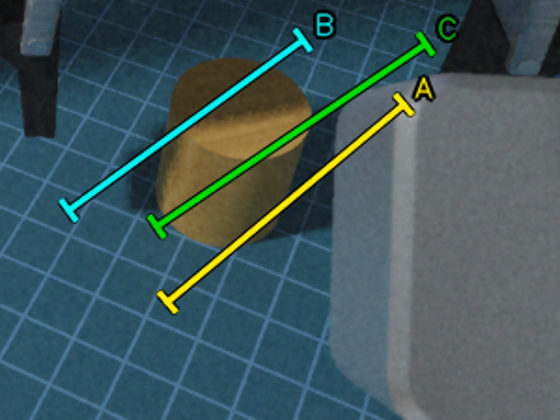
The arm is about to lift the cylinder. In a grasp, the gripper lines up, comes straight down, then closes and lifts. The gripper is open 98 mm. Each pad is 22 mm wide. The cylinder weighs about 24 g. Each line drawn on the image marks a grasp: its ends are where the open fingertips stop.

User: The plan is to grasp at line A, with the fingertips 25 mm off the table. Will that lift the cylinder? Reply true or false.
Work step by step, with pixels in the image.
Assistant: Open fingertips: [167, 302] and [403, 104]
Way in: clear.
The fingers overlap it by 14 mm from their tips.
They only catch its edge, so the first finger pushes it aside.
Answer: false
